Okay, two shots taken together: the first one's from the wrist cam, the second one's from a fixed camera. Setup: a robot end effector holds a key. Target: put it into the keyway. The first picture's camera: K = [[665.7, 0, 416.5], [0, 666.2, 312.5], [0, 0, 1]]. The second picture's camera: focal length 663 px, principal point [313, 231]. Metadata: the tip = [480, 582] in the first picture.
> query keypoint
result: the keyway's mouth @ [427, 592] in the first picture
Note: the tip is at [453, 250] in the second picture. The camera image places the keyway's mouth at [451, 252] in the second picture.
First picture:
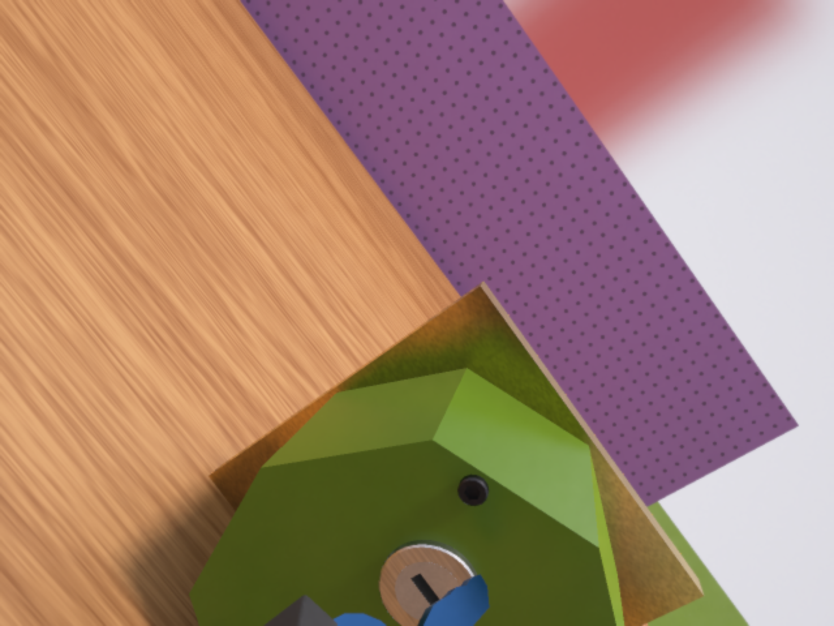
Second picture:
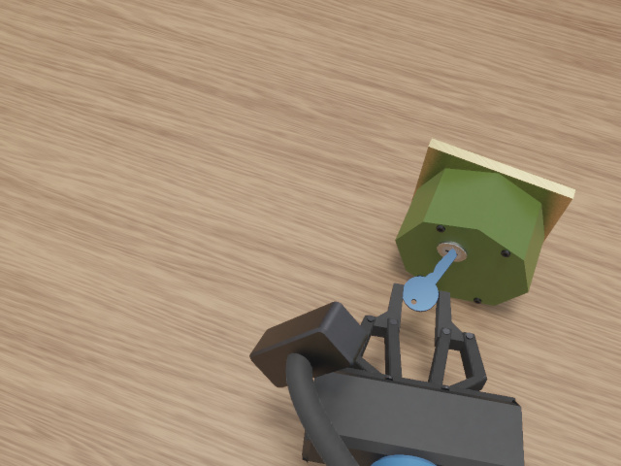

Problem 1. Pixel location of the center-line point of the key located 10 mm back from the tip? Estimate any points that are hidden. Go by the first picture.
[456, 605]
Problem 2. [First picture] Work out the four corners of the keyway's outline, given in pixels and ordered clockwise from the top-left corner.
[410, 578], [420, 572], [445, 606], [435, 612]
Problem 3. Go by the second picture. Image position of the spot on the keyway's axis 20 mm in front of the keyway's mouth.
[443, 274]
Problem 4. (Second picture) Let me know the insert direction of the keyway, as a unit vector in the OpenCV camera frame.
[0.40, -0.77, 0.49]
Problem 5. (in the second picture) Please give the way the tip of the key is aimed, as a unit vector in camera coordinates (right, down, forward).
[0.63, -0.74, 0.24]
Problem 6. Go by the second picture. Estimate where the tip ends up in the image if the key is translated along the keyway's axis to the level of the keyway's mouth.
[456, 242]
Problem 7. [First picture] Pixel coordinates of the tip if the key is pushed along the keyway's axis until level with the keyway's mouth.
[483, 563]
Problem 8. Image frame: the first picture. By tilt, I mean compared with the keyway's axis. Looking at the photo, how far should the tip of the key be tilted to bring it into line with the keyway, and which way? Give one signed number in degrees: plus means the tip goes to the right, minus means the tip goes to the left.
-19.7°
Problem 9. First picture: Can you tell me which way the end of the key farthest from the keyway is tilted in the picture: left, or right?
Left
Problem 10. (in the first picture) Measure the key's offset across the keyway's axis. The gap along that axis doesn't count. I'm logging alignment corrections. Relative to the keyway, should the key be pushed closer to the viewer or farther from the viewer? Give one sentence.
It should be pushed farther from the viewer.
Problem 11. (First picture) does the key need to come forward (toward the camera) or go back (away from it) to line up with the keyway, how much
back, 11 mm
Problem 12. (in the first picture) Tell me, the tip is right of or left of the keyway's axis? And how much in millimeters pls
10 mm right
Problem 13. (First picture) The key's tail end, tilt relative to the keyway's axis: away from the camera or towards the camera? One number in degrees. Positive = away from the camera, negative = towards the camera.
-0.7
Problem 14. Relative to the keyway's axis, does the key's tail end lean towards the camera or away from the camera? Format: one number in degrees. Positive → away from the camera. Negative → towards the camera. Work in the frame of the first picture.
-0.7
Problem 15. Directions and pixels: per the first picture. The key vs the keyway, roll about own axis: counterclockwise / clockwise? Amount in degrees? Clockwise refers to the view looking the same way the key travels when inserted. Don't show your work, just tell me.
1.9 degrees counterclockwise
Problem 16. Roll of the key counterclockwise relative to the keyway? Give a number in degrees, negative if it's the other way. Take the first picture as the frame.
+1.9
